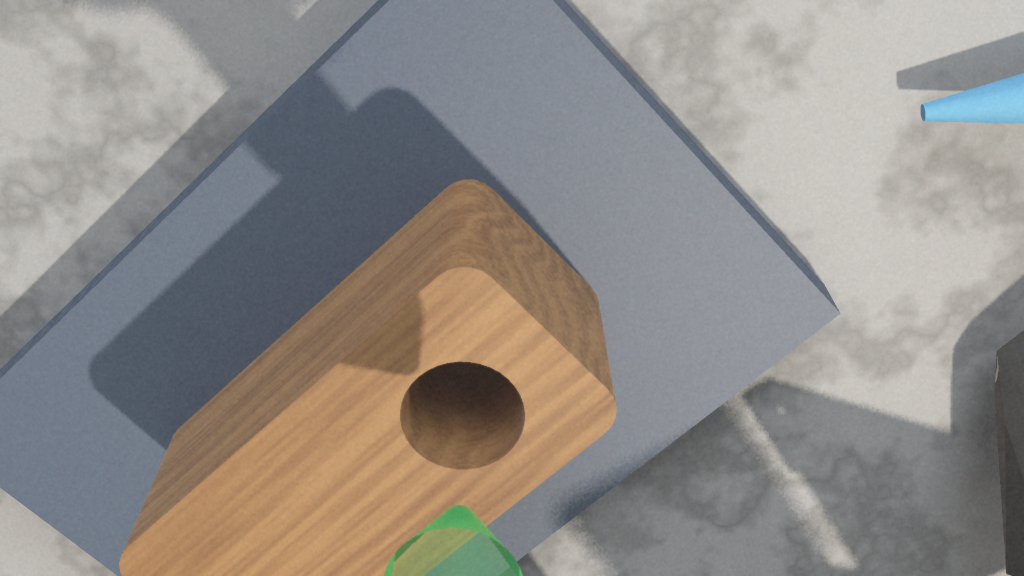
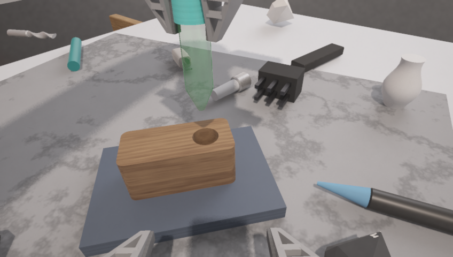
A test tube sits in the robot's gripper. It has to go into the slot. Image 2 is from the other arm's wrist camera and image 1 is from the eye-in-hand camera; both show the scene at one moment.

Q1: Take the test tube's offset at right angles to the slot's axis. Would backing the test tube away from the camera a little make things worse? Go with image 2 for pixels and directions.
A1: No
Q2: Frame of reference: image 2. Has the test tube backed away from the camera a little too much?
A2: No
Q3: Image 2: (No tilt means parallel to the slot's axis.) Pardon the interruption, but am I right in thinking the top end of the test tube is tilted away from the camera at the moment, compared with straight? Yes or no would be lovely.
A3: Yes
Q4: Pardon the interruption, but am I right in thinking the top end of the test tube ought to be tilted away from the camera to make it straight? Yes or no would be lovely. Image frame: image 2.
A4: No
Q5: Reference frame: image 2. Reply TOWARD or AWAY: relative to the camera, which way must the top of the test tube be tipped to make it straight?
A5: TOWARD
